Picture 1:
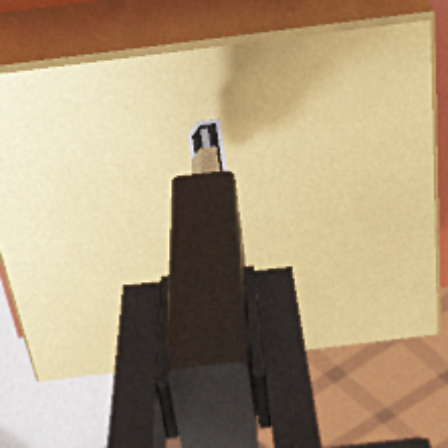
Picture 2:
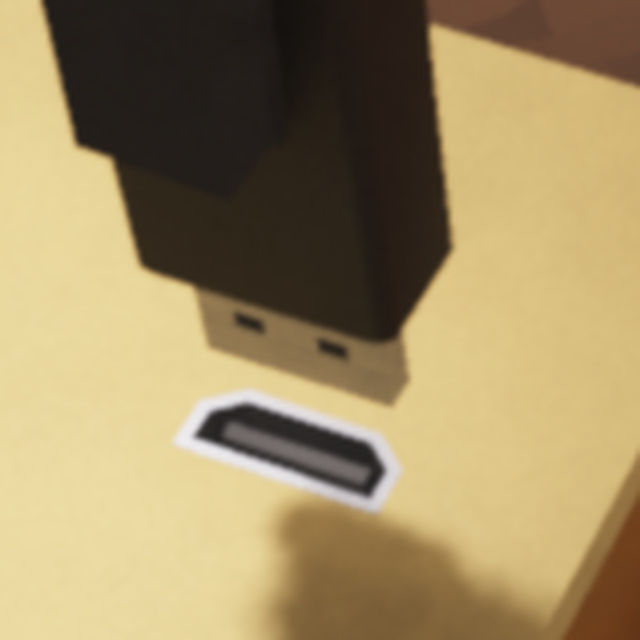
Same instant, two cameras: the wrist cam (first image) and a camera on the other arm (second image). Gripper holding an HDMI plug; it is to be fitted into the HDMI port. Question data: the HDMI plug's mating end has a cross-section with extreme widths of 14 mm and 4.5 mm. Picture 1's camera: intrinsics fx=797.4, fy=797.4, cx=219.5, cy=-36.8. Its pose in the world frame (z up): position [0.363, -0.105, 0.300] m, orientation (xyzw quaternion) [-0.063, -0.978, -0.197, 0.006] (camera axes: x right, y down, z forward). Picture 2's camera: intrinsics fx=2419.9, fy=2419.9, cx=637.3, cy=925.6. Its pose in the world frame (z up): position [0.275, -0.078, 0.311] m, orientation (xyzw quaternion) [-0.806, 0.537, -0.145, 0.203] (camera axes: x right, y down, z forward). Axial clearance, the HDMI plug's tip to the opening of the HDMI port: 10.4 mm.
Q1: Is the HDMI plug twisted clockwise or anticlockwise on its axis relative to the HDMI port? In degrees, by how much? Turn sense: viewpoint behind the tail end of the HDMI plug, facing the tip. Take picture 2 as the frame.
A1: 0.8° clockwise
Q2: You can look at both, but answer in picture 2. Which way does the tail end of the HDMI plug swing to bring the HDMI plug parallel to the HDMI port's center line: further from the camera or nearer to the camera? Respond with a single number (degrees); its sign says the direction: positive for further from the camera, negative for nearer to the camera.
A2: -1.5
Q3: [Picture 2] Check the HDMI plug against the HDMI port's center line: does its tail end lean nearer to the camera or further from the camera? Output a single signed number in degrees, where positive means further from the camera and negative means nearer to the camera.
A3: 1.5
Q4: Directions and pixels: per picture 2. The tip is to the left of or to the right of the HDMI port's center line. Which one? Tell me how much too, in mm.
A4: 2 mm right
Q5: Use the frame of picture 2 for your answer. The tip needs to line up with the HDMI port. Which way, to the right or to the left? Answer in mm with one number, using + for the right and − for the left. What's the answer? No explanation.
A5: -2
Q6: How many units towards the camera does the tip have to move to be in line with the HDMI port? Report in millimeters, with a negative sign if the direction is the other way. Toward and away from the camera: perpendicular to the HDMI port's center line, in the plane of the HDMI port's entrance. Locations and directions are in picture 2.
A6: -2
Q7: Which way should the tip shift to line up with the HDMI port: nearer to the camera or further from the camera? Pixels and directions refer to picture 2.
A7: Further
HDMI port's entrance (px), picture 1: (207, 156)
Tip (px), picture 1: (207, 179)
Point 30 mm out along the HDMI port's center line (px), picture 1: (212, 275)
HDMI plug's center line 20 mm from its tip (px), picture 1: (210, 266)
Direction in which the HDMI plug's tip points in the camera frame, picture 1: [-0.03, -0.42, 0.91]
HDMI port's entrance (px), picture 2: (294, 445)
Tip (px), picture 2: (315, 357)
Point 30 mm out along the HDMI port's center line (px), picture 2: (241, 121)
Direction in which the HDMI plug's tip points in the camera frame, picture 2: [0.02, 0.50, 0.87]
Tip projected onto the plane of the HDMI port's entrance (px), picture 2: (329, 458)
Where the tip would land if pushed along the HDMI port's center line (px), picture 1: (206, 143)
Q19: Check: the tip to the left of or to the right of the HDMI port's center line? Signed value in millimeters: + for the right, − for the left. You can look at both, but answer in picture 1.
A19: 0
